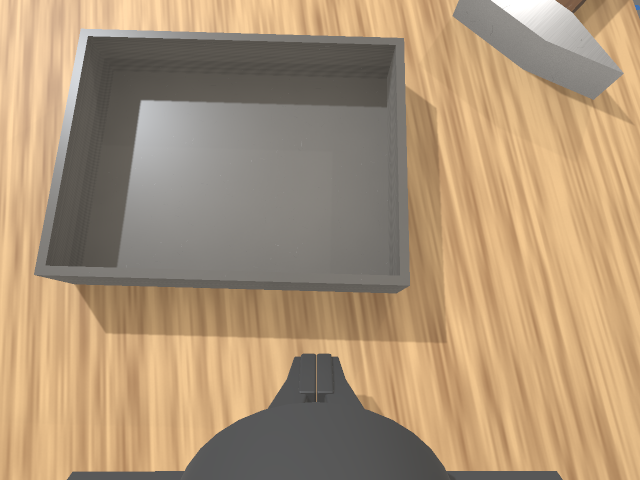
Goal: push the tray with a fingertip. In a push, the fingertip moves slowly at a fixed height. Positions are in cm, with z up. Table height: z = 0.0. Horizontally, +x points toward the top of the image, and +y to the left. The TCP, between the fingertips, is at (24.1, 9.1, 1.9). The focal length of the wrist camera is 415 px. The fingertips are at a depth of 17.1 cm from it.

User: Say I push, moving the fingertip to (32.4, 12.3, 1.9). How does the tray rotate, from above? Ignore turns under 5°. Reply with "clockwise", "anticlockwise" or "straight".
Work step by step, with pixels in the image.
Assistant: The push goes from (316, 373) to (246, 184).
In the image, it goes mostly up.
The center of mass is at (241, 166). Projected to the push's height, it's at (237, 157).
The push's line passes through the center of mass.
Pushing up, through the center of mass, slides it with almost no turn.
Answer: straight

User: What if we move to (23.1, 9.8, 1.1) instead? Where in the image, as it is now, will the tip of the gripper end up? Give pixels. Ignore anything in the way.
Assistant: (300, 396)

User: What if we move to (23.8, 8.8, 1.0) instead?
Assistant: (323, 379)

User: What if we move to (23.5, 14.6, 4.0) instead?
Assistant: (162, 397)

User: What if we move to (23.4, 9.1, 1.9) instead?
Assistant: (315, 392)

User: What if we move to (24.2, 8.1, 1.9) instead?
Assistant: (339, 372)
